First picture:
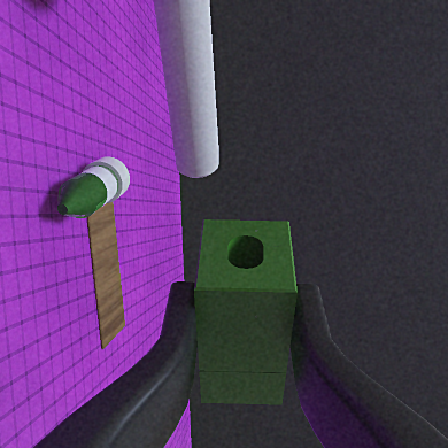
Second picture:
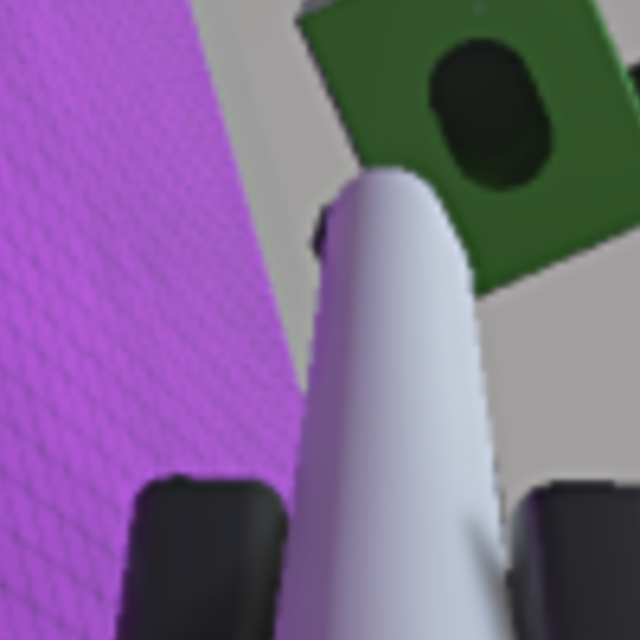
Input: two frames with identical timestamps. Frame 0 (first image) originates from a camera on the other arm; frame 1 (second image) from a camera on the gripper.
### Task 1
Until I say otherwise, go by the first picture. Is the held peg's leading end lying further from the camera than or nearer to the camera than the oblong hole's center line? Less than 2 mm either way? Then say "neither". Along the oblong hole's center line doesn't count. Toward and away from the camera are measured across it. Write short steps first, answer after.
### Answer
Tip at (198, 162), oblong hole at (245, 251)
Gap along the axis ≈ 20.8 mm
Pushed straight in, it lands at (202, 260)
Its miss has a component of 8.4 px nearer to the camera
Scale that way ≈ 3.23 px/mm
Offset = 8.4 / 3.23 = 2.6 mm
Answer: nearer
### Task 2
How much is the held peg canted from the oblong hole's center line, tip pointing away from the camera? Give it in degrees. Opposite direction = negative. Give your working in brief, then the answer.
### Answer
Tip at (198, 162)
20 mm back along its center line: (185, 33)
If it were straight, that would be at (192, 30)
The difference has a component of 2.4 px nearer to the camera
At about 2.07 px/mm, that's 2.4 / 2.07 = 1.2 mm
Its back end leans asin(1.2 / 20) = 3° that way, so its tip points further from the camera
Answer: 3
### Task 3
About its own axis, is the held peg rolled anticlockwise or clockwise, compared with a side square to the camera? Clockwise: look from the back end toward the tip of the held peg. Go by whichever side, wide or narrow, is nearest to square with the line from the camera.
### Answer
clockwise
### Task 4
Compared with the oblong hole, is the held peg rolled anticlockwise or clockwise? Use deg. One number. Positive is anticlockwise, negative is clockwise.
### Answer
2
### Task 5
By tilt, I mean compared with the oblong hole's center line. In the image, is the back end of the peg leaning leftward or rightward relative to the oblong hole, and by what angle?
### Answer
Leftward, 2°
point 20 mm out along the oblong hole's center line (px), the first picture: (248, 159)
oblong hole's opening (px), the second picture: (490, 114)
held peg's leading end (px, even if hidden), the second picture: (398, 249)
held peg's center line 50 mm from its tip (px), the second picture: (399, 504)
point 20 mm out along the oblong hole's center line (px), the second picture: (507, 144)
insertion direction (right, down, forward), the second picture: [0.01, -0.21, 0.98]
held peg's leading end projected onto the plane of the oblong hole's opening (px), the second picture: (393, 206)
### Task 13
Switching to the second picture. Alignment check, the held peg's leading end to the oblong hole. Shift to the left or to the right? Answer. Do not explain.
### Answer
right
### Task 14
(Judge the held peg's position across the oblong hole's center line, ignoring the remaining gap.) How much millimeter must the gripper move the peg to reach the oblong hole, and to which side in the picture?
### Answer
6.4 mm to the right
